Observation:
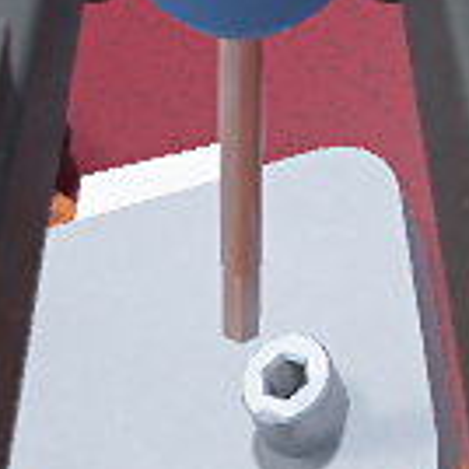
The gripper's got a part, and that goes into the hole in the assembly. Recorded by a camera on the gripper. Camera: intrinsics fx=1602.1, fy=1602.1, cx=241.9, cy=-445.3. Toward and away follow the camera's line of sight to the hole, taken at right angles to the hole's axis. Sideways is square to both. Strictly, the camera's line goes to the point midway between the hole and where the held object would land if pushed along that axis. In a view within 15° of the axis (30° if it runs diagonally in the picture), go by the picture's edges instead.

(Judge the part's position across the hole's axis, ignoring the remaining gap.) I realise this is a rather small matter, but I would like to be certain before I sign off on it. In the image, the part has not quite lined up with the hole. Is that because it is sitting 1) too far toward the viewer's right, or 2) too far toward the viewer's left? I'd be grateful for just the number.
2

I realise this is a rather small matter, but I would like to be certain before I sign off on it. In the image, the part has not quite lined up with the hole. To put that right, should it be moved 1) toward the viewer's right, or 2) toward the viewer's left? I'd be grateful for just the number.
1

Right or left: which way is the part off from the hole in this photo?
It's off to the left.

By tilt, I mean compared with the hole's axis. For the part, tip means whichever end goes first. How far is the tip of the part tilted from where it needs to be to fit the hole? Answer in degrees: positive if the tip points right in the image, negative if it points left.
-21.6°

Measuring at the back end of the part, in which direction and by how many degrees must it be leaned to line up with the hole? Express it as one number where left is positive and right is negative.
+21.6°

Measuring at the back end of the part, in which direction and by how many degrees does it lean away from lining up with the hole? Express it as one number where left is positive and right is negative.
-21.6°
